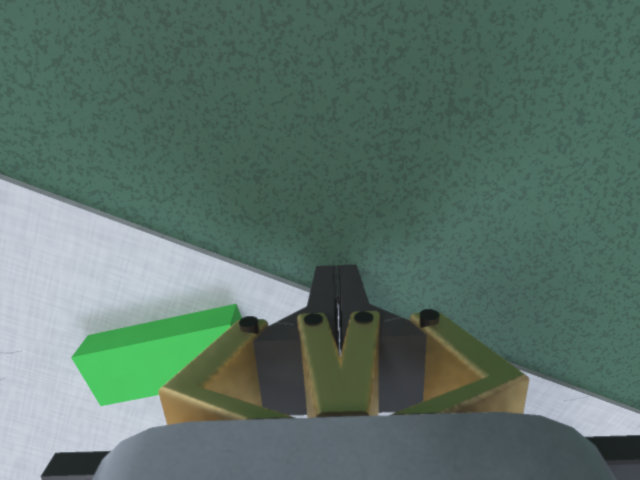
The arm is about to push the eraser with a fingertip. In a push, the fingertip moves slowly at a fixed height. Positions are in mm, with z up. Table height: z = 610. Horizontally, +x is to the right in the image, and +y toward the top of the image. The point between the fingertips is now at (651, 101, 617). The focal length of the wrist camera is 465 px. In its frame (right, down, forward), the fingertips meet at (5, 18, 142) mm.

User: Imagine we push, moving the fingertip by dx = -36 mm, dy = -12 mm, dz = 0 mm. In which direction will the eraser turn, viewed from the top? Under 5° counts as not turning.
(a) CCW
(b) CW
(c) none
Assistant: c

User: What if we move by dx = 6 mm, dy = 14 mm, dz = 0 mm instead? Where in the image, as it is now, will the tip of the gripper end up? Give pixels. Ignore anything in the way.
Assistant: (360, 257)

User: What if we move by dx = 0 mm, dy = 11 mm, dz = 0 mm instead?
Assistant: (338, 266)

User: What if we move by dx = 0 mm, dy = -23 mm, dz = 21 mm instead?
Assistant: (338, 406)
